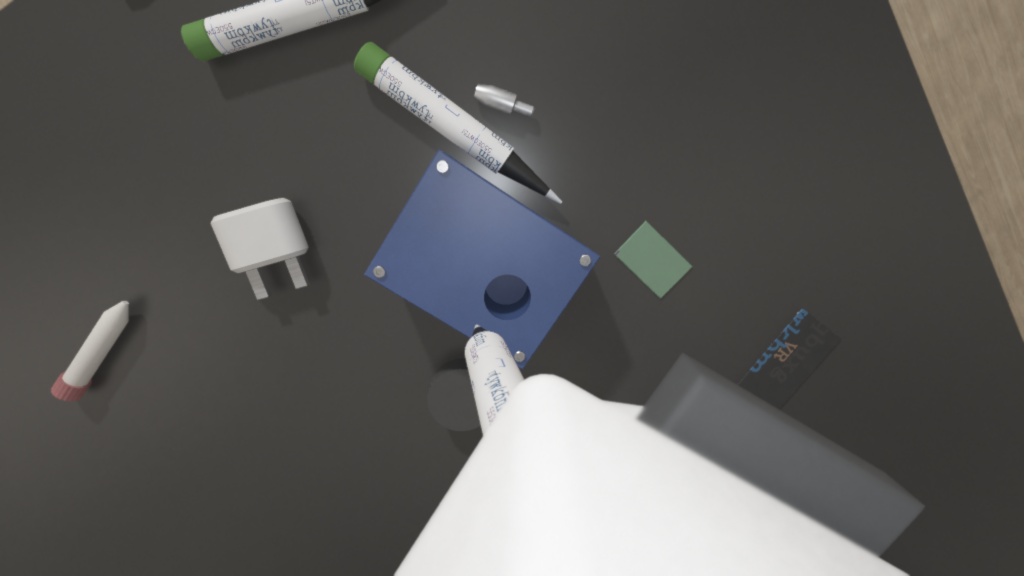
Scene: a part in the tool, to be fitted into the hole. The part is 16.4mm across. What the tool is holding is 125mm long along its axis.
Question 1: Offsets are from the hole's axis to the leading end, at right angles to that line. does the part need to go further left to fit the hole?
no
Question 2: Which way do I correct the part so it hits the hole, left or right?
right
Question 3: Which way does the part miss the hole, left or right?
left
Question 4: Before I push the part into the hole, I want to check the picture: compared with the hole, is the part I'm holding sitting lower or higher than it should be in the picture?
lower
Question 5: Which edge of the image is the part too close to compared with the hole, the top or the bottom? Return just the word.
bottom
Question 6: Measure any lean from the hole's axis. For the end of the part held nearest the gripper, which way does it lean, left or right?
right
